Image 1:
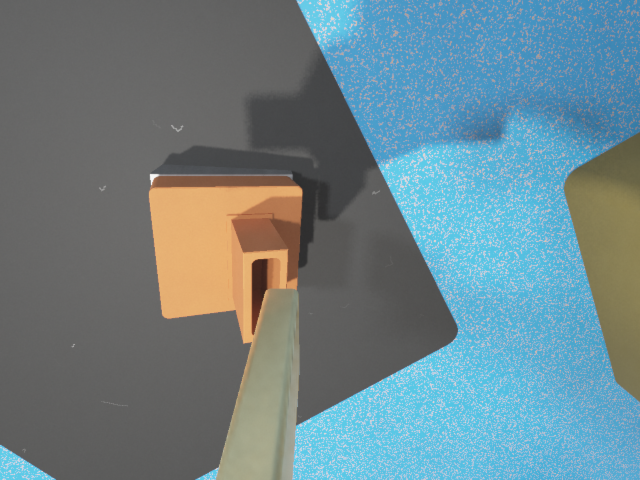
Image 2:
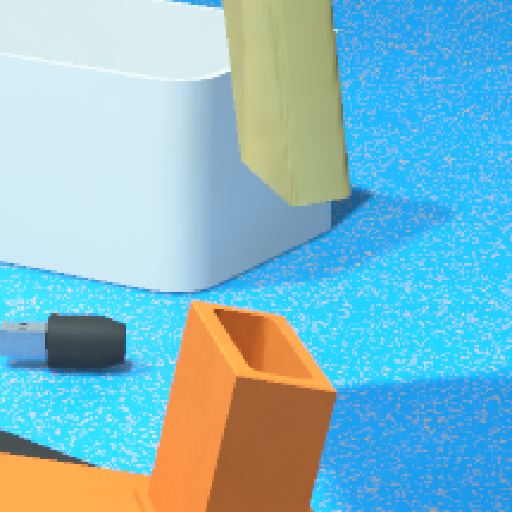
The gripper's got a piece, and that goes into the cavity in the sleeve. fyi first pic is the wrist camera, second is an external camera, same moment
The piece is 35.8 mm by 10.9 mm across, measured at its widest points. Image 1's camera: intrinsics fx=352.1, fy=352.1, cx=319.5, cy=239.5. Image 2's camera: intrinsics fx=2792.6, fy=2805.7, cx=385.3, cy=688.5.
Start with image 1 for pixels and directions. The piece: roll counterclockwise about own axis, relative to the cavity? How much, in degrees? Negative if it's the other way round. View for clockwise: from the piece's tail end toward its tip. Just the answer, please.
3
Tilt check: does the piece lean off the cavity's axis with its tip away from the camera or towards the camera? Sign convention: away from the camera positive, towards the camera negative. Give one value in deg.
7
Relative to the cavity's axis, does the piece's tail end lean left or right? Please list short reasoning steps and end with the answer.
Tip at (283, 334)
30 mm back along its center line: (272, 406)
If it were straight, that would be at (311, 404)
The difference has a component of 36.6 px left
At about 3.93 px/mm, that's 36.6 / 3.93 = 9.3 mm
Its tail end leans asin(9.3 / 30) = 18° that way, so its tip points right
Answer: left
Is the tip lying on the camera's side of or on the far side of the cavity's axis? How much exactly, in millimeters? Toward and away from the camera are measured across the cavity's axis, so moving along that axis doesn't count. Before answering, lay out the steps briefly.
Image 1: tip at (283, 334), cavity at (265, 298)
Image 2: tip at (294, 177), cavity at (261, 343)
Let g be the gap along the axis, d the offset away from image 1's camera, and s the offset to the right in image 1
s ≈ 1.1 mm
In image 1 it looks 13.6 mm out along the axis: 0.56 g + 0.83 d - 0.01 s = 13.6
In image 2 it looks 29.1 mm out along the axis: 0.97 g - 0.21 d + 0.15 s = 29.1
Solving: g = 29.1 mm, d = -3.3 mm
Answer: camera's side, 3.3 mm
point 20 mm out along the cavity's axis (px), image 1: (276, 327)
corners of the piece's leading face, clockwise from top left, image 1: (264, 288), (298, 288), (299, 376), (269, 376)
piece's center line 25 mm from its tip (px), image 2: (279, 33)
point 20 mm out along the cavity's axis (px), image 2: (287, 233)
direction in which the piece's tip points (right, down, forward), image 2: [0.09, 0.90, 0.44]
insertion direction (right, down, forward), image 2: [-0.24, 0.90, 0.36]
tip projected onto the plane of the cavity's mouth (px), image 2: (257, 336)
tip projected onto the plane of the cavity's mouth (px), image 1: (265, 291)
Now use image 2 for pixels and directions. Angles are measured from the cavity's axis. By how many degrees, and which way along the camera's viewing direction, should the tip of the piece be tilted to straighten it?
5° toward the camera
